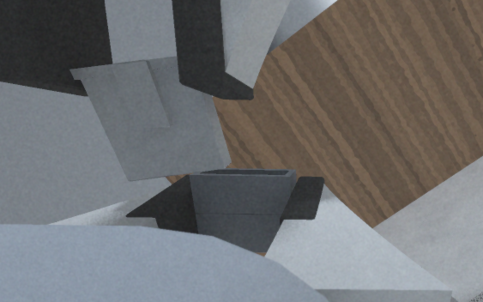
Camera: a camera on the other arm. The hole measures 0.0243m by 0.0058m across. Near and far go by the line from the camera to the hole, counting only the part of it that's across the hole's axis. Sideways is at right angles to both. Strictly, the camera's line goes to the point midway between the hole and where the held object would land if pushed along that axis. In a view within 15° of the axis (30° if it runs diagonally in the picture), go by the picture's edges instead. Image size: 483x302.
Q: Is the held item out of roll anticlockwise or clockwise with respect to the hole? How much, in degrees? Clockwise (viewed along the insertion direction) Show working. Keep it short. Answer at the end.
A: Across its leading end, its midline runs from [134, 178] to [229, 165]
Matched to the hole, that would run from [136, 177] to [227, 166]
So it's rolled about 4° anticlockwise
Answer: 4° anticlockwise
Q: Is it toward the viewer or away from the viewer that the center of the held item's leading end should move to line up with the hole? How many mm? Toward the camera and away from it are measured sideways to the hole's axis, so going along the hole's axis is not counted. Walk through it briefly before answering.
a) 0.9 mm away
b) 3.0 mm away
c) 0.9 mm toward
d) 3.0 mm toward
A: Leading end at [182, 172], hole at [245, 172]
Gap along the axis ≈ 2.0 mm
Pushed straight in, it lands at [183, 179]
Its miss has a component of 2.5 px toward the viewer
Scale that way ≈ 0.82 px/mm
Offset = 2.5 / 0.82 = 3.0 mm
Answer: b
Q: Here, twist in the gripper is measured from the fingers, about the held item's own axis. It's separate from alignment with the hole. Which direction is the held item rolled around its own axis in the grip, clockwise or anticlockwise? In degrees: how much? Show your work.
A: Across its leading end, its midline runs from [134, 178] to [229, 165]
Square in the fingers, that would run from [135, 178] to [228, 166]
So it's rolled about 2° anticlockwise
Answer: 2° anticlockwise
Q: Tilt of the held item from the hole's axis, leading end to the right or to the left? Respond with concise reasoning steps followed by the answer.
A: Leading end at [182, 172]
20 mm back along its center line: [150, 89]
If it were straight, that would be at [168, 89]
The difference has a component of 17.4 px to the left
At about 5.19 px/mm, that's 17.4 / 5.19 = 3.4 mm
Its rear end leans asin(3.4 / 20) = 10° that way, so its leading end points to the right
Answer: Right
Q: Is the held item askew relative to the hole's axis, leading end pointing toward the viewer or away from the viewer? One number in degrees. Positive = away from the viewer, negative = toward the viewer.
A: 1
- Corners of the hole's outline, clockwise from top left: [198, 173], [208, 169], [289, 170], [284, 175]
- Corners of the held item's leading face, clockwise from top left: [127, 182], [141, 175], [232, 162], [225, 168]
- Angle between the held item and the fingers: 15°
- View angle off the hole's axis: 77°
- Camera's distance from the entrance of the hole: 8.6 cm
